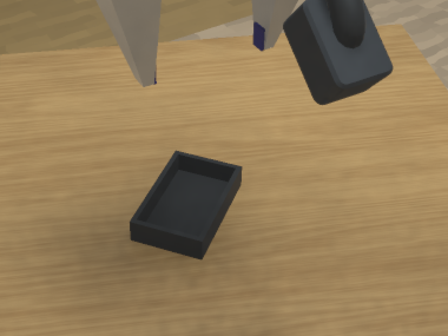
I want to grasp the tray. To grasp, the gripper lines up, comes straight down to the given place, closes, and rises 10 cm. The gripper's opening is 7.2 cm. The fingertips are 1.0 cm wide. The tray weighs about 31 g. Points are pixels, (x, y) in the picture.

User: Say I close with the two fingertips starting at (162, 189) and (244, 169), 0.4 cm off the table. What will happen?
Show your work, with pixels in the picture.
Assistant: Way in: a finger hits the tray at (160, 174).
Answer: A finger hits the tray on the way in.
